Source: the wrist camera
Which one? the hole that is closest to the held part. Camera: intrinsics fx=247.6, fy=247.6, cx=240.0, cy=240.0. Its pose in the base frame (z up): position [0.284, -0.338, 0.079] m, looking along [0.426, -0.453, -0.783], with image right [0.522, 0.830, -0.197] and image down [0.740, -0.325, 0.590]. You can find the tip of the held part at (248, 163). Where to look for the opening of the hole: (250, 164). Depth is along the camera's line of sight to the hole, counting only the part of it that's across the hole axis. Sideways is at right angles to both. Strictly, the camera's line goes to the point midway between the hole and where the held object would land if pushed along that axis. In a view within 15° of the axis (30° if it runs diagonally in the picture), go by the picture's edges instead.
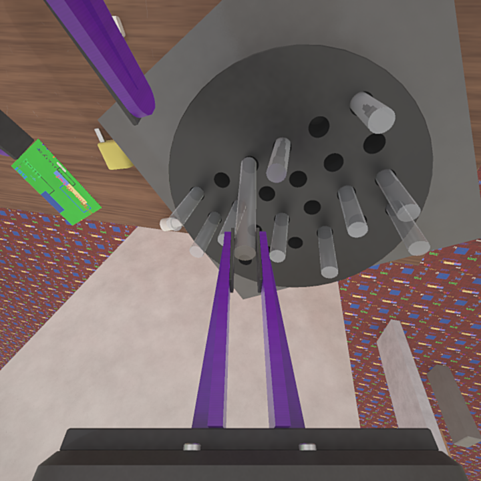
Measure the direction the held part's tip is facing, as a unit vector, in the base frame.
[-0.21, -0.05, -0.98]
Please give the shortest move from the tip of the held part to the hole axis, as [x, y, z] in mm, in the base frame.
[2.3, -0.7, 0.0]
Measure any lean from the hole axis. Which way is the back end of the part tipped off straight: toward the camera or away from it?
The back end is tipped away from the camera.
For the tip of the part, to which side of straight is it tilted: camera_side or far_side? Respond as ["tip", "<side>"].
["tip", "camera_side"]
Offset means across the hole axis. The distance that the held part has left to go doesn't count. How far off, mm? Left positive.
1 mm
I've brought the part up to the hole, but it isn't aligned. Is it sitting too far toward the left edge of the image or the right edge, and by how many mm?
The left edge, 1 mm
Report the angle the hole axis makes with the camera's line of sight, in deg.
22
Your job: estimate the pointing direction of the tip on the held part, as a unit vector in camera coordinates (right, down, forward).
[0.05, -0.72, 0.70]
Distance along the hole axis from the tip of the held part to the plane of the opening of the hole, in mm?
4 mm
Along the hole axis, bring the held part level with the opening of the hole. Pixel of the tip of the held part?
(249, 162)
